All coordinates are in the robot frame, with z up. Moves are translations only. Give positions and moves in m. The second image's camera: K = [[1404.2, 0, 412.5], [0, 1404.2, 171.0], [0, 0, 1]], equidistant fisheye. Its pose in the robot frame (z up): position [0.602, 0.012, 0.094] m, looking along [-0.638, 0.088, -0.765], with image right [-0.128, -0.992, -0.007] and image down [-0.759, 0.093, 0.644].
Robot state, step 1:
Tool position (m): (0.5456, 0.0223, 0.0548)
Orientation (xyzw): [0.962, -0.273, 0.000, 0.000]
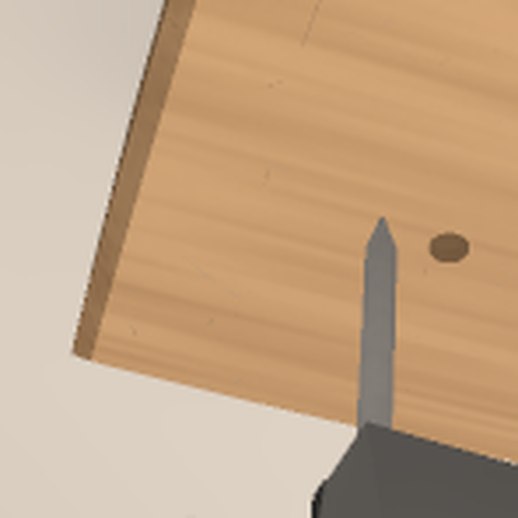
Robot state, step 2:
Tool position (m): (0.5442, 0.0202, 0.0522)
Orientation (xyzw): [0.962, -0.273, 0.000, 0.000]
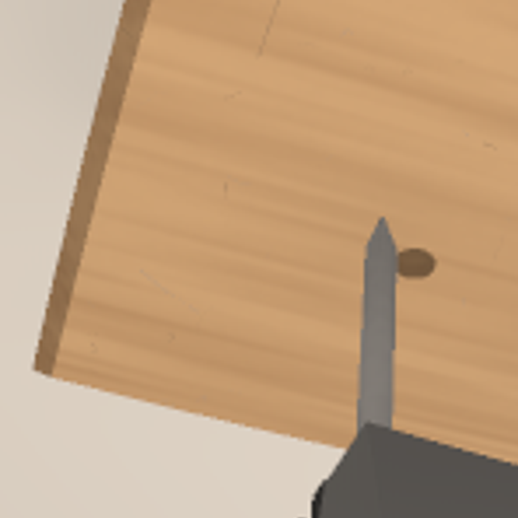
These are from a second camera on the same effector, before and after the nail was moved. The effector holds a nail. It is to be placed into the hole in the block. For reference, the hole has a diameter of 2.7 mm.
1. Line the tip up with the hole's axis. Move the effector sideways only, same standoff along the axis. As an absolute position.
(0.5399, 0.0188, 0.0522)
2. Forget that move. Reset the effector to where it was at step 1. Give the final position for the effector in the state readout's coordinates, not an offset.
(0.5456, 0.0223, 0.0548)
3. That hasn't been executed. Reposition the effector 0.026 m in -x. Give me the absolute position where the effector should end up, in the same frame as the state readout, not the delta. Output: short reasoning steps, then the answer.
Now at (0.5442, 0.0202, 0.0522)
Move by (-0.0260, 0.0000, 0.0000)
x: 0.5442 - 0.0260 = 0.5182
y: 0.0202 + 0.0000 = 0.0202
z: 0.0522 + 0.0000 = 0.0522
Answer: (0.5182, 0.0202, 0.0522)
